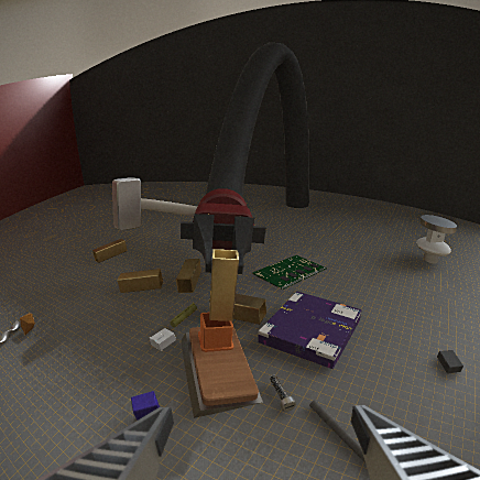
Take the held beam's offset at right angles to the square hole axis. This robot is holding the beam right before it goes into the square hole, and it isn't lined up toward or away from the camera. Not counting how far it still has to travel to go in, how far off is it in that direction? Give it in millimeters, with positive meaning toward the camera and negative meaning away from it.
-4.1 mm
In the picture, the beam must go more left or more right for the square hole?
More left
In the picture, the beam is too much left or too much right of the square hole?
Too much right
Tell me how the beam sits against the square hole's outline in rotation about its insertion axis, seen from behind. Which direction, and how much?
Clockwise, 10 degrees
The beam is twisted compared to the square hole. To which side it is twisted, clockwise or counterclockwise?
Clockwise
